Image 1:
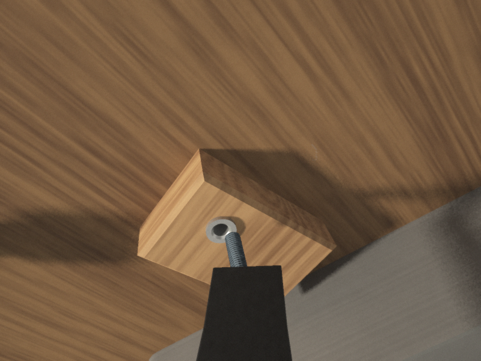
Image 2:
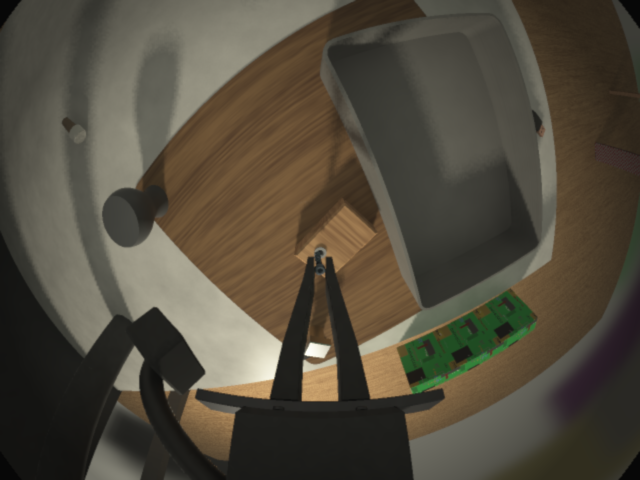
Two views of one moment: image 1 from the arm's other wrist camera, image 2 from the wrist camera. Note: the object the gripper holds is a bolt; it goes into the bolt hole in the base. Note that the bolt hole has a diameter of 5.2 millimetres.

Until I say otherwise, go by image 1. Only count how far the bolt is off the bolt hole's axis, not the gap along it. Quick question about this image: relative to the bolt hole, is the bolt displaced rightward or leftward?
It's displaced rightward.
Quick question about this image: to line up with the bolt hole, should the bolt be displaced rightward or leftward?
It should be displaced leftward.
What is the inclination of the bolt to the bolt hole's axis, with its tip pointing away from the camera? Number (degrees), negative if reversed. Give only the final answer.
-3.3
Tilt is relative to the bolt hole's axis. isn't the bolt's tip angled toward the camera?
yes
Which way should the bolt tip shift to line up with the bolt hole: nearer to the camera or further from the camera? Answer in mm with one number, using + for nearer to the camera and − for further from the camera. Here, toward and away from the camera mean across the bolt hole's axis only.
-2.6
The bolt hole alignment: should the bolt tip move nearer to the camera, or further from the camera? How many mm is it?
Further, 2.6 mm
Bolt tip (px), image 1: (232, 237)
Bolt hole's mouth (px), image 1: (221, 231)
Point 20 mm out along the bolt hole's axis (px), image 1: (229, 275)
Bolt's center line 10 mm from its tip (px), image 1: (237, 260)
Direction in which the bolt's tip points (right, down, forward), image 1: [-0.16, -0.57, 0.80]
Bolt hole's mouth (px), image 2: (320, 253)
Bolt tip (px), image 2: (317, 254)
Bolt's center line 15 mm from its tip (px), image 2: (318, 263)
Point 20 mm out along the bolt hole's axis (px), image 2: (321, 265)
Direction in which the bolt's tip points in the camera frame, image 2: [-0.10, -0.42, 0.90]
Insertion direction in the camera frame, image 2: [-0.04, -0.42, 0.91]
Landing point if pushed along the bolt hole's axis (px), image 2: (316, 250)
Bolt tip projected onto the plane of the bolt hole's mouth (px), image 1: (229, 223)
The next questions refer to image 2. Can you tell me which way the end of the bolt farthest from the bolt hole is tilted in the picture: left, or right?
Right
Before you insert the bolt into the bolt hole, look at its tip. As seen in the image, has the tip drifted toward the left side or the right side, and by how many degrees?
The left side, 3.3 degrees
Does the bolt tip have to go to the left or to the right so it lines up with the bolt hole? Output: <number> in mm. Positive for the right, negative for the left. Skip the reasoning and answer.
2.7
